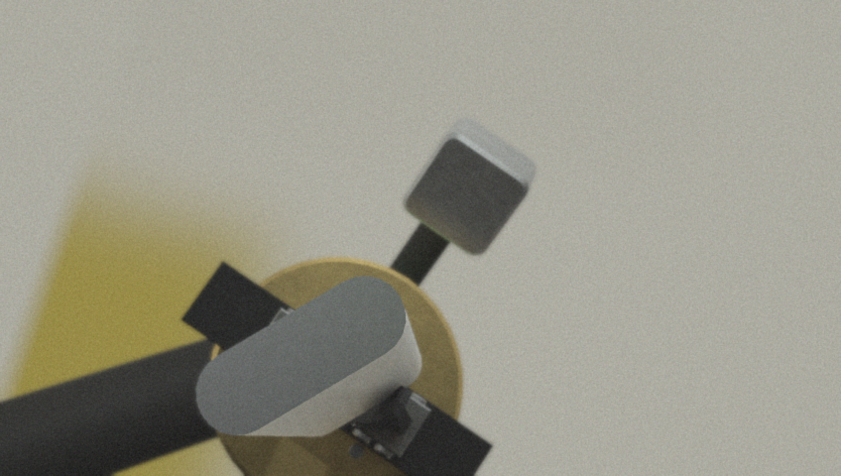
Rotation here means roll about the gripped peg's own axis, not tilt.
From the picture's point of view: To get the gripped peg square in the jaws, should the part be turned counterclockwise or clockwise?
Counterclockwise
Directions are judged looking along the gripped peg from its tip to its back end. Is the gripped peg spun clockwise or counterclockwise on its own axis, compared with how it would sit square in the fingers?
Clockwise
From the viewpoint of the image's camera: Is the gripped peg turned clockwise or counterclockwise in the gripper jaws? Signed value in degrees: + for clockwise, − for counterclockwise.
25
